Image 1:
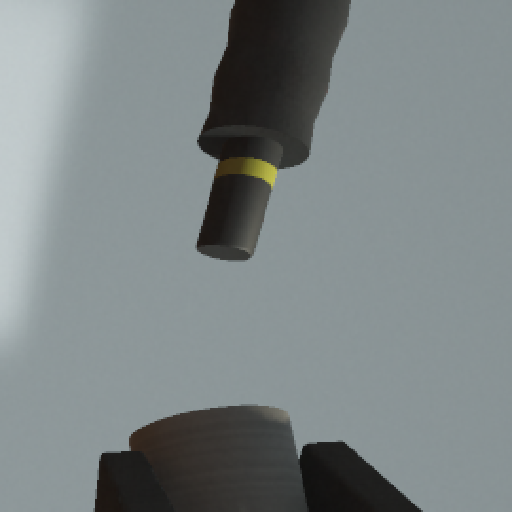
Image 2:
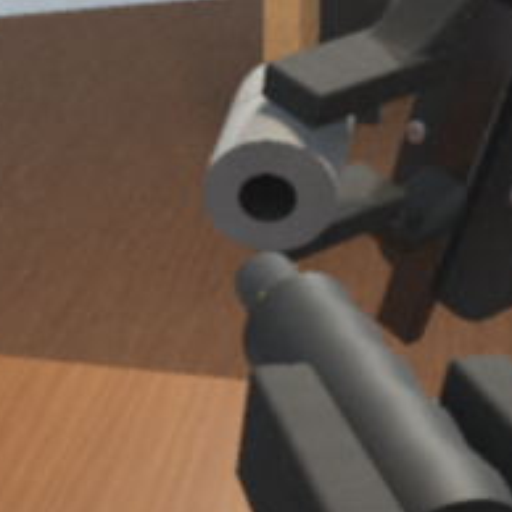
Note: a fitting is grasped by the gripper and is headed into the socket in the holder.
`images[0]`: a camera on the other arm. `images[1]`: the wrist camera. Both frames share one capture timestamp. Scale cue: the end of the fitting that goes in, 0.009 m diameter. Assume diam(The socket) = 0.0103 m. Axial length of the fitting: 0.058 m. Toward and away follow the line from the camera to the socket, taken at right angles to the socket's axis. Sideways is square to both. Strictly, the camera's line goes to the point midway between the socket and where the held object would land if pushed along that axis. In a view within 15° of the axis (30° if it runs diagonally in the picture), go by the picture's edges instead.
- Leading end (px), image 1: (223, 253)
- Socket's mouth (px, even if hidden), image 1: (205, 431)
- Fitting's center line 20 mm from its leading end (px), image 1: (259, 123)
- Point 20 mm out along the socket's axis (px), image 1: (187, 313)
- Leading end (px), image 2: (263, 278)
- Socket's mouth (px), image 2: (267, 198)
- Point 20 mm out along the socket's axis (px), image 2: (246, 269)
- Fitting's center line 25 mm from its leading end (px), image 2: (320, 366)
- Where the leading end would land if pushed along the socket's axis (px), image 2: (292, 171)
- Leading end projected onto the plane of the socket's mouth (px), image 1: (254, 422)
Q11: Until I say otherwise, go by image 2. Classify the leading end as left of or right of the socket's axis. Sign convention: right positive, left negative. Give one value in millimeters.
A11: 2.9
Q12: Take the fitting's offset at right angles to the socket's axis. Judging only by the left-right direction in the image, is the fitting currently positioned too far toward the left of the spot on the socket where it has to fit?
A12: No
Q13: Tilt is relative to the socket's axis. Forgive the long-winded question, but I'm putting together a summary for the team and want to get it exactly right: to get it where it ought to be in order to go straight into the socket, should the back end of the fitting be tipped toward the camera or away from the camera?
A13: Away
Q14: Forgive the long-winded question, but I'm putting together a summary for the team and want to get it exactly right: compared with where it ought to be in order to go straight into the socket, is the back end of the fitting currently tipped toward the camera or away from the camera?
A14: Toward
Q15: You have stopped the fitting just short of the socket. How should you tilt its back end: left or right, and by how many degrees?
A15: Left, 22°
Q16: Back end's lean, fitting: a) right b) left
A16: a
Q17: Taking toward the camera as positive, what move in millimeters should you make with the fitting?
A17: -6.4 mm
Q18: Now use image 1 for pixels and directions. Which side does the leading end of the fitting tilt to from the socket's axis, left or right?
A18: Left
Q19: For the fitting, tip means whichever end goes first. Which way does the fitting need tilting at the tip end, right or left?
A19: Right
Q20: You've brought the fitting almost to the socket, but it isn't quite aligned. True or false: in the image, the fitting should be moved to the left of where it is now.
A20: True
